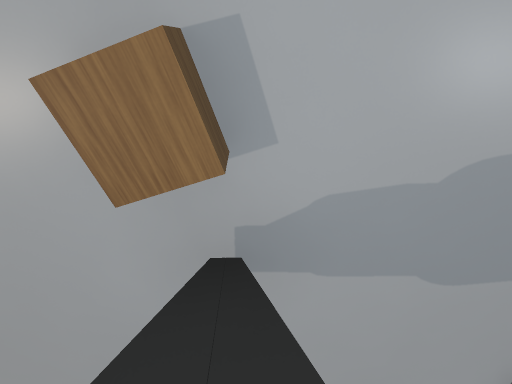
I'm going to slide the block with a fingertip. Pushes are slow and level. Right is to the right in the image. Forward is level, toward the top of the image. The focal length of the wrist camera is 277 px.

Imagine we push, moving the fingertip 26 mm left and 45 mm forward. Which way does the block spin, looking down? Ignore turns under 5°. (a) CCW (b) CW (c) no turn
b

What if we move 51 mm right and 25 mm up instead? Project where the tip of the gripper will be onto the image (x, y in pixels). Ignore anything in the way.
(383, 329)

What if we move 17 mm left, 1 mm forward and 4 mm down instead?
(185, 264)

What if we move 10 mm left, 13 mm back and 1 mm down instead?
(205, 294)

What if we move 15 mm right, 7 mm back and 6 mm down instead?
(263, 273)
